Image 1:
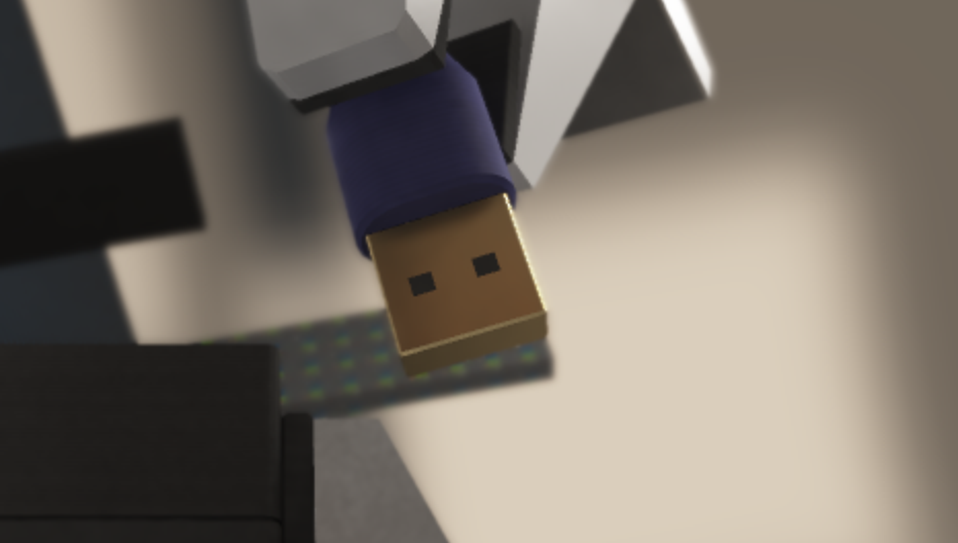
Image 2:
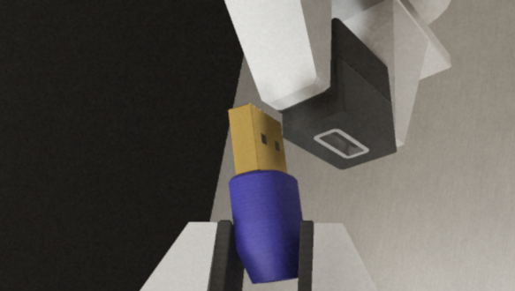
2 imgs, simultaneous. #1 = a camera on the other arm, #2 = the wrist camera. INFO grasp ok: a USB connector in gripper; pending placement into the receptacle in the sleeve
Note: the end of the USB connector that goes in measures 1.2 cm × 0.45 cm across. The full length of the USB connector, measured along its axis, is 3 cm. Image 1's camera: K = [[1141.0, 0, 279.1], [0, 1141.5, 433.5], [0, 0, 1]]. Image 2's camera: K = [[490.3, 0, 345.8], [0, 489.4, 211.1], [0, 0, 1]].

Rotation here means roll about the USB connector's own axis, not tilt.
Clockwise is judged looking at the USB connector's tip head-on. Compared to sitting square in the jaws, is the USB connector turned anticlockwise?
No
